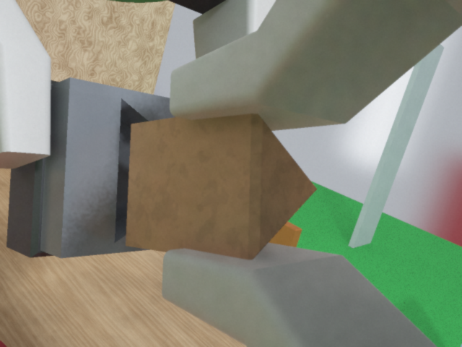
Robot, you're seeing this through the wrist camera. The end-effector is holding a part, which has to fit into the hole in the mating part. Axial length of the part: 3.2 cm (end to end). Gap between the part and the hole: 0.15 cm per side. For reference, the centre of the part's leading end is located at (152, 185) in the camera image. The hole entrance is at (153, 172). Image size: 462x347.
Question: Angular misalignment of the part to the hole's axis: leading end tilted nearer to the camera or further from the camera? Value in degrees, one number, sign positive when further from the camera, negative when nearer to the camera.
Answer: -6.5
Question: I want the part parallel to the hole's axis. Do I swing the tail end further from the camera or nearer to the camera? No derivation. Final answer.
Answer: nearer
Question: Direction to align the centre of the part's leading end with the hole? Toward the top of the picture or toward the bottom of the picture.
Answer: up
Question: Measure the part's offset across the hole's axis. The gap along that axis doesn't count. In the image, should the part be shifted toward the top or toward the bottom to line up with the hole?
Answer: Toward the top
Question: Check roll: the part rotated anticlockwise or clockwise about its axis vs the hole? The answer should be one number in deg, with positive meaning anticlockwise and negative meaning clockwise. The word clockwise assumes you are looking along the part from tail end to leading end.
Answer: -1.0
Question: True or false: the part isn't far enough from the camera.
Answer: True
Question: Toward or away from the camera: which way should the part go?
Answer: Away from the camera
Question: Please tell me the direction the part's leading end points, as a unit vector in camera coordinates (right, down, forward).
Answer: [-0.77, 0.02, 0.64]
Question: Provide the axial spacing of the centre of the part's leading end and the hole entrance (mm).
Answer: 1
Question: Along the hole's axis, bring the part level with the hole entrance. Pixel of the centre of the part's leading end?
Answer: (148, 185)
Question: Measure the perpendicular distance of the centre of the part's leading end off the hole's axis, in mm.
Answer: 3
